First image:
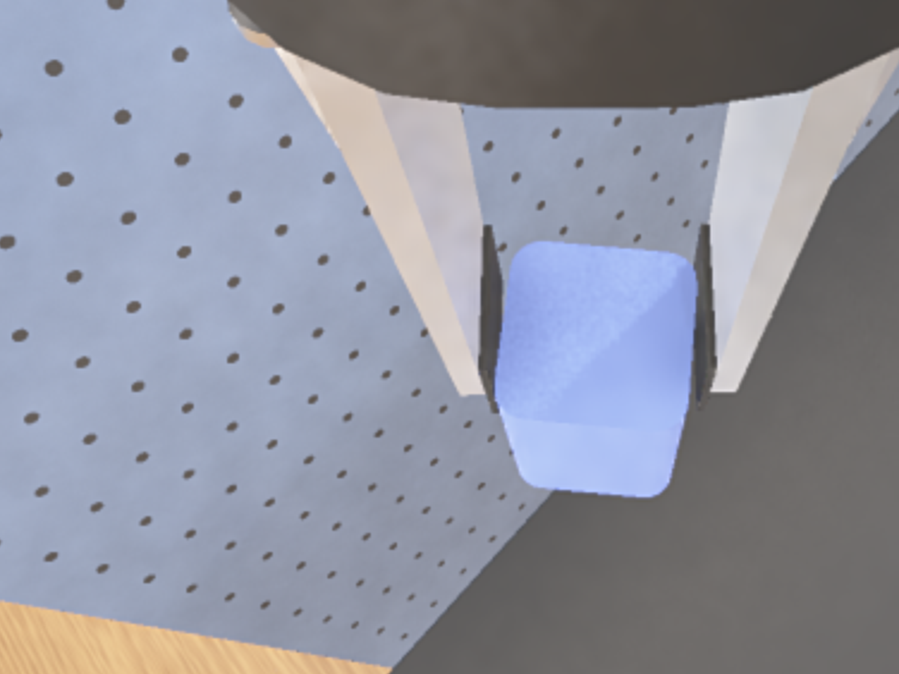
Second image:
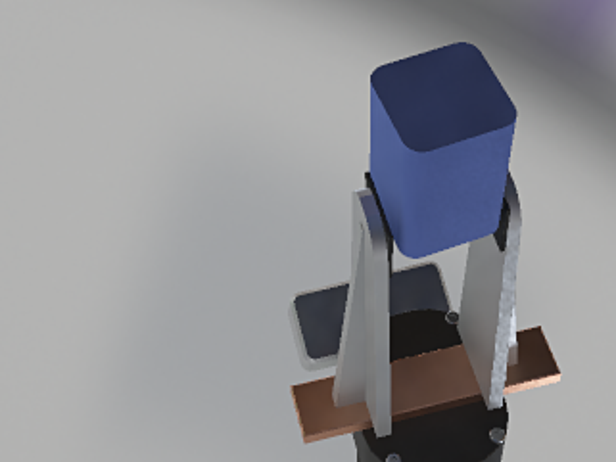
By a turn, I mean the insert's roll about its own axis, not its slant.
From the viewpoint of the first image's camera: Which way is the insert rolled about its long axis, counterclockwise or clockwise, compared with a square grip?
Clockwise
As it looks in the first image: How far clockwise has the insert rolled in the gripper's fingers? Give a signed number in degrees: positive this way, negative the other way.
6
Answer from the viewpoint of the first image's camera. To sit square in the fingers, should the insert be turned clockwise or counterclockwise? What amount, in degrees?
Counterclockwise, 6°
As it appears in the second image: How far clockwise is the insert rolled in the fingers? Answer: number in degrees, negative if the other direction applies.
-6
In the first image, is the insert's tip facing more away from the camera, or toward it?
Away
